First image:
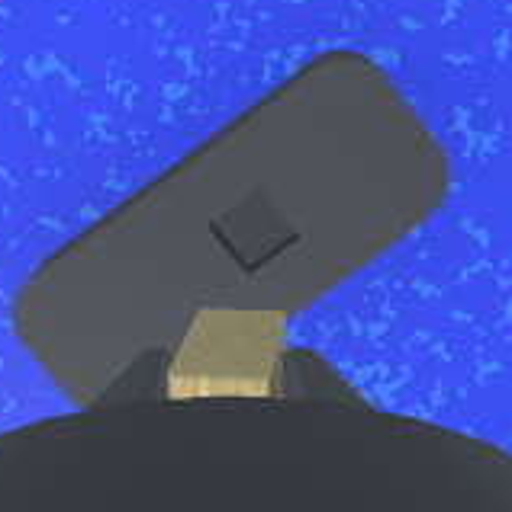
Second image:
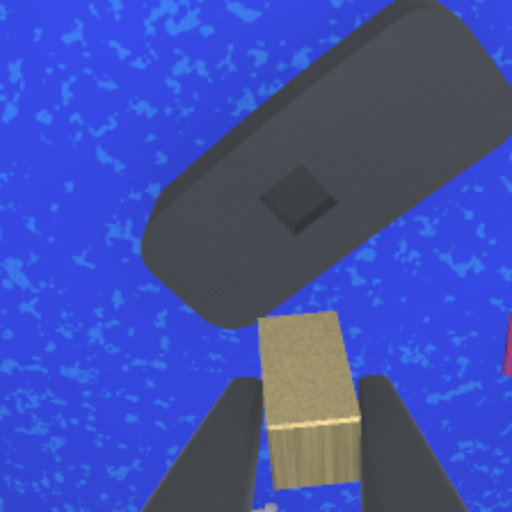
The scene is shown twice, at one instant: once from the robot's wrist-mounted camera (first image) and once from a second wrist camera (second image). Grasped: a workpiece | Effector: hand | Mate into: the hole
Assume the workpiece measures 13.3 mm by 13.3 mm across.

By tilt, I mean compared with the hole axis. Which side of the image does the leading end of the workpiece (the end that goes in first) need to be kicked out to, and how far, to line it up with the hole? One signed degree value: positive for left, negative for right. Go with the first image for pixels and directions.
4.1°
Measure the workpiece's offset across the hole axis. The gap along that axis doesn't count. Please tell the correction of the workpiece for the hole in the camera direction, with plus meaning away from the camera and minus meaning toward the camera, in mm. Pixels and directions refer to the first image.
-1.2 mm
